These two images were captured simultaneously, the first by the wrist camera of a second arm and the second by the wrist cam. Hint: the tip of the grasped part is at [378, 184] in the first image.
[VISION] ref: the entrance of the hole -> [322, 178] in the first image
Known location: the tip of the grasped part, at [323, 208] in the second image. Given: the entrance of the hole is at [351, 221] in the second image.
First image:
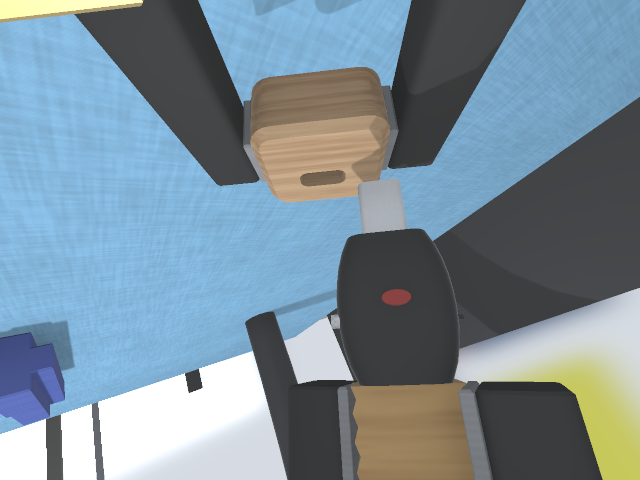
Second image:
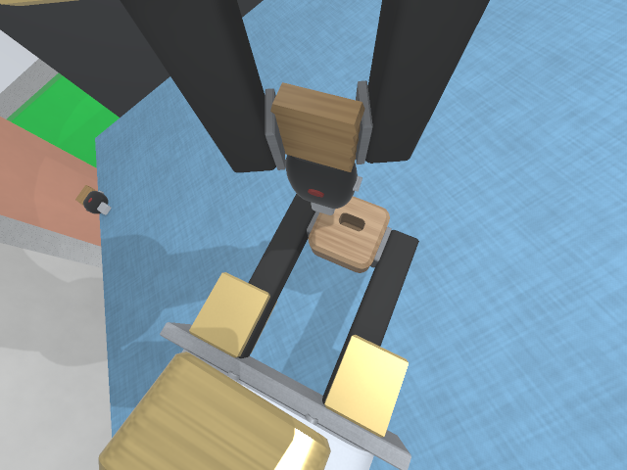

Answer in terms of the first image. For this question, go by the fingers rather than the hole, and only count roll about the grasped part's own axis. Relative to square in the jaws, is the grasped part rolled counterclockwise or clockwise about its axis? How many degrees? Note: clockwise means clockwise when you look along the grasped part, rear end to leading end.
22 degrees clockwise

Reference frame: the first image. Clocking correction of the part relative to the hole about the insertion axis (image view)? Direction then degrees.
CW 5 deg

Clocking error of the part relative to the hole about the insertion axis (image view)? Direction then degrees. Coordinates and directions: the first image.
CCW 5 deg

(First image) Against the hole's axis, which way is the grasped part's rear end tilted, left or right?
Left

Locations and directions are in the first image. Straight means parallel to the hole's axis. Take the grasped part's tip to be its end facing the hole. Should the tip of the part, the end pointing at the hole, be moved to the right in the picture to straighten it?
No
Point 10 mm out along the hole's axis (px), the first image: [325, 211]
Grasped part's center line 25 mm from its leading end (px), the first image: [390, 279]
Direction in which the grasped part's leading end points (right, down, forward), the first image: [-0.05, -0.93, 0.35]
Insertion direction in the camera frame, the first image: [-0.07, -0.92, 0.37]
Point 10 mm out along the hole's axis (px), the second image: [352, 214]
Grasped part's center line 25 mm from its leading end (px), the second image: [321, 184]
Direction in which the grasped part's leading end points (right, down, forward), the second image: [0.06, 0.28, 0.96]
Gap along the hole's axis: 3.7 mm
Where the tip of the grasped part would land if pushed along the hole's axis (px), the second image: [323, 211]
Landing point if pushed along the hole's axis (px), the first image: [376, 172]
